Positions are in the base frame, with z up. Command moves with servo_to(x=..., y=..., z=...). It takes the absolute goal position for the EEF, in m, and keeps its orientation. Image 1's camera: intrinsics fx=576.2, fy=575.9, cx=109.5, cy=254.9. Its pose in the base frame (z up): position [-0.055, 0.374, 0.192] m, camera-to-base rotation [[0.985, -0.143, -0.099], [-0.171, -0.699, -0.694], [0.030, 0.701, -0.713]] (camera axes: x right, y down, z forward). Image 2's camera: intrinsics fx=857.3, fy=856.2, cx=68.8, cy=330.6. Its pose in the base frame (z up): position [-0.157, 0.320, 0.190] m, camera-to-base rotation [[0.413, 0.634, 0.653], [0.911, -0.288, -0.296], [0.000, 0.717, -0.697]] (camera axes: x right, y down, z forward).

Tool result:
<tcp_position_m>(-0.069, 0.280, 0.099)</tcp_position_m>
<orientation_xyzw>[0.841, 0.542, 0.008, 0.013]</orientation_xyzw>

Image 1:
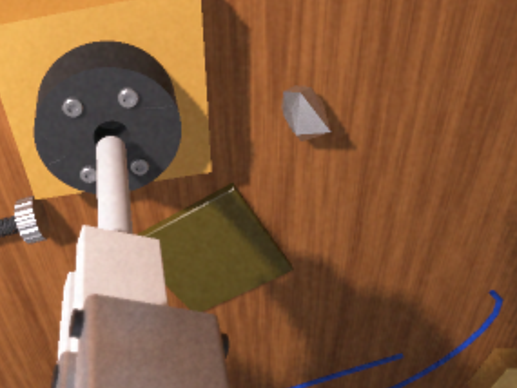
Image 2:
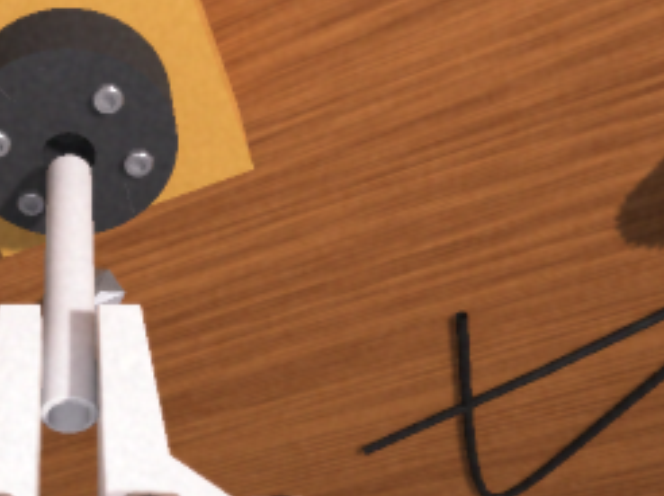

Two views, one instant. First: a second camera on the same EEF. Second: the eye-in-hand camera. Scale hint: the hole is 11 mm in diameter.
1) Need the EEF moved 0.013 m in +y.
servo_to(x=-0.069, y=0.293, z=0.099)

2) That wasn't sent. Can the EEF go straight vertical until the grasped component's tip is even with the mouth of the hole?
servo_to(x=-0.069, y=0.280, z=0.092)
